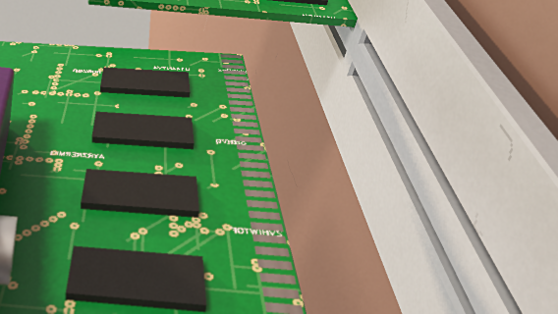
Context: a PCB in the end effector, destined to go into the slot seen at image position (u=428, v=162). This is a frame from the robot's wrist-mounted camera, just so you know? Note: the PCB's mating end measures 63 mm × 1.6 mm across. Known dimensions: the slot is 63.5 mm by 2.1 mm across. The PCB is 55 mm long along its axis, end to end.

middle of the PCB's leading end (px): [268, 164]
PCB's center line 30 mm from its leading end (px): [47, 149]
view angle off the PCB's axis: 79°
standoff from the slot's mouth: 22.6 mm
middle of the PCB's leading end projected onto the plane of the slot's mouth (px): [436, 179]
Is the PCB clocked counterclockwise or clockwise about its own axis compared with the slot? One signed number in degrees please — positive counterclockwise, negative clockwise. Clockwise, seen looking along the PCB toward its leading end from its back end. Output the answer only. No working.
+7
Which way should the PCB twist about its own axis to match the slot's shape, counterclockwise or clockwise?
clockwise
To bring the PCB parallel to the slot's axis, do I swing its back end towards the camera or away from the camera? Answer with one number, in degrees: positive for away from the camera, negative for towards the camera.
-5
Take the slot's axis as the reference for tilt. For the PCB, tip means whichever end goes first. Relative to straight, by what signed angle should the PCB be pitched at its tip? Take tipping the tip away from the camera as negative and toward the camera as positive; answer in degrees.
-5°
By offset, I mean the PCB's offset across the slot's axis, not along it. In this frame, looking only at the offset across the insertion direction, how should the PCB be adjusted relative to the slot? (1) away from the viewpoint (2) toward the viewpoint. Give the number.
1
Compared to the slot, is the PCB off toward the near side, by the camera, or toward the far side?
Toward the near side, 2.1 mm.
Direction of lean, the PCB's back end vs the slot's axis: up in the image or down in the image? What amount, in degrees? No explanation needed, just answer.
down, 1°
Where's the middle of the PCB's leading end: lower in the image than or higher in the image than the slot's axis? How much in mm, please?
lower, 2.2 mm
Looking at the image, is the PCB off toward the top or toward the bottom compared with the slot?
It's off toward the bottom of the image.
